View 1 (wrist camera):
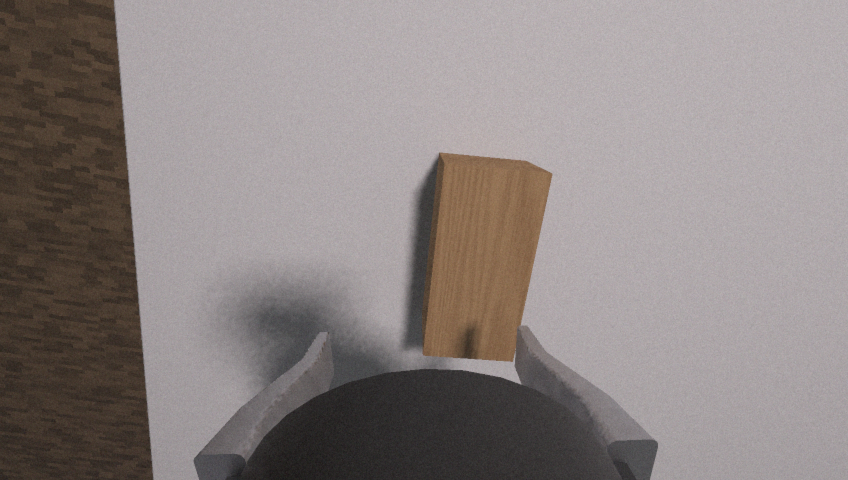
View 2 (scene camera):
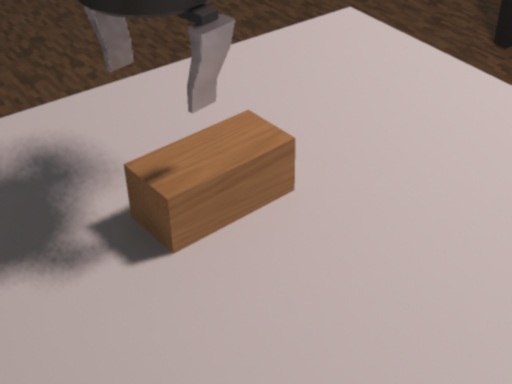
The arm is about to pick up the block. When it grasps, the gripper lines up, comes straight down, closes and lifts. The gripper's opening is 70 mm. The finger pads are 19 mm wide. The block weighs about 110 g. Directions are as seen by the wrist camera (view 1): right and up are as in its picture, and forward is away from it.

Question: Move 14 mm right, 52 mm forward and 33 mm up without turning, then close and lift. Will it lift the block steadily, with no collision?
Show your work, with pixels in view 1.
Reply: Open fingertips: (383, 259) and (518, 255)
Their height above the table: 22 mm
Way in: a finger hits the block at (529, 252).
Answer: No

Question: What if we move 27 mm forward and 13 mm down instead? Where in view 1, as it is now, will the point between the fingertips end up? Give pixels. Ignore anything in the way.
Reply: (424, 362)
